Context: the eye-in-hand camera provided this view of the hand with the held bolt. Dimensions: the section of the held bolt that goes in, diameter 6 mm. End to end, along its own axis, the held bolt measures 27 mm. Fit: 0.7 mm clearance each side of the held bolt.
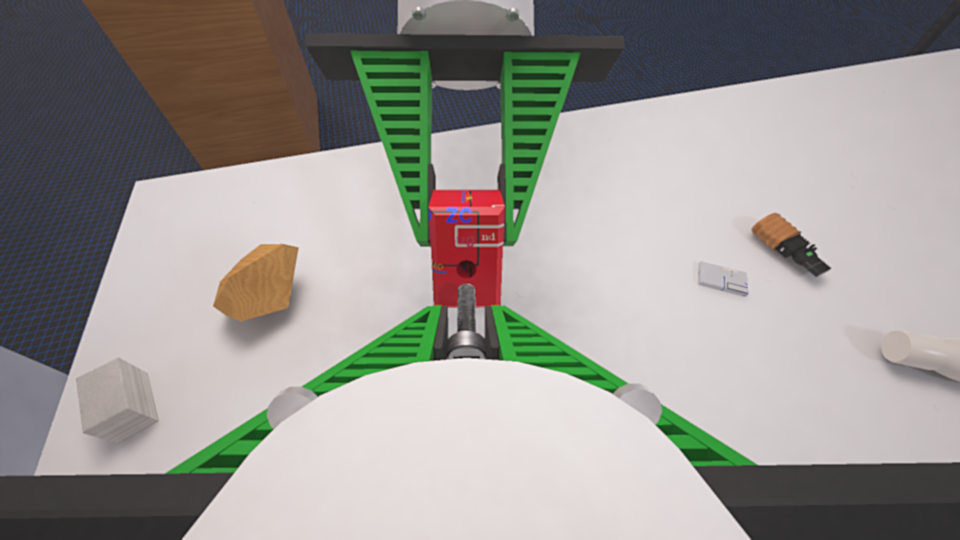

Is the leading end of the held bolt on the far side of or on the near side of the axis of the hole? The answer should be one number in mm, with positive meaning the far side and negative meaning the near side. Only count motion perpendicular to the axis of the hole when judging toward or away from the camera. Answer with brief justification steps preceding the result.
Tip at [466, 289], hole at [466, 269]
Gap along the axis ≈ 9.2 mm
Pushed straight in, it lands at [466, 277]
Its miss has a component of 7.7 px to the far side
Scale that way ≈ 2.48 px/mm
Offset = 7.7 / 2.48 = 3.1 mm
=> 3.1
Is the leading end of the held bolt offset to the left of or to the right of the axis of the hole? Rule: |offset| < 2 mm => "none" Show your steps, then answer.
Tip at [466, 289], hole at [466, 269]
Gap along the axis ≈ 9.2 mm
Pushed straight in, it lands at [466, 277]
Its miss has a component of 0.1 px left
Scale that way ≈ 2.77 px/mm
Offset = 0.1 / 2.77 = 0.0 mm
=> none
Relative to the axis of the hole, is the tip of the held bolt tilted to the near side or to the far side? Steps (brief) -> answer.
Tip at [466, 289]
20 mm back along its center line: [466, 337]
If it were straight, that would be at [466, 321]
The difference has a component of 17.3 px to the far side
At about 2.78 px/mm, that's 17.3 / 2.78 = 6.2 mm
Its tail end leans asin(6.2 / 20) = 18° that way, so its tip points to the near side
=> Near side
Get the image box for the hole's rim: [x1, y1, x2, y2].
[456, 260, 476, 278]
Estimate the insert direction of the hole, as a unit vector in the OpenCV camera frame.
[-0.02, -0.43, 0.90]
